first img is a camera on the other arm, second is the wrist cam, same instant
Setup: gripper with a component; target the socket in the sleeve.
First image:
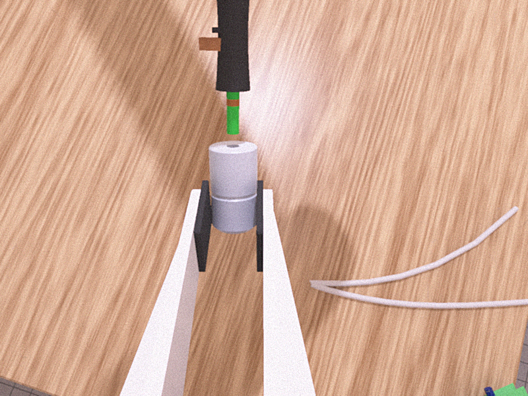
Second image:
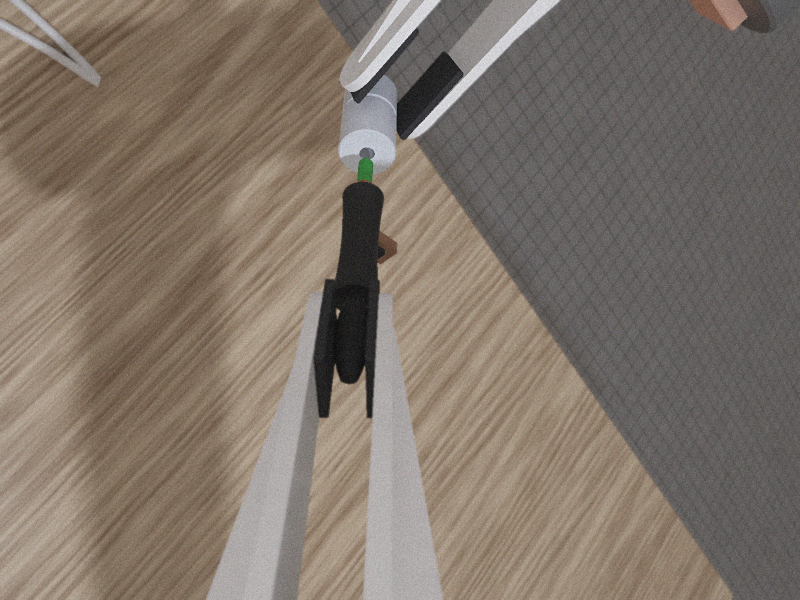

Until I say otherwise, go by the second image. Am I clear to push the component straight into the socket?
Yes. It's lined up and straight, so slide it straight in.
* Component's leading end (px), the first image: (232, 133)
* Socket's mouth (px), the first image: (233, 146)
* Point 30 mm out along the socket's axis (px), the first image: (230, 52)
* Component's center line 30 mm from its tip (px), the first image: (233, 37)
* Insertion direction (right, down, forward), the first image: [0.00, 0.93, 0.36]
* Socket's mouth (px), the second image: (367, 153)
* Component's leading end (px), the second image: (365, 163)
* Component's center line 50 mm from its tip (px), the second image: (355, 301)
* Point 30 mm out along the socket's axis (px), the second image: (362, 230)
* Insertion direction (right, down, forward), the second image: [0.02, -0.79, 0.61]
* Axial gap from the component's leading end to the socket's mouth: 4 mm
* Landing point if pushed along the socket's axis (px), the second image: (366, 153)
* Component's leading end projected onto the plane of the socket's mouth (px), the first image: (233, 146)
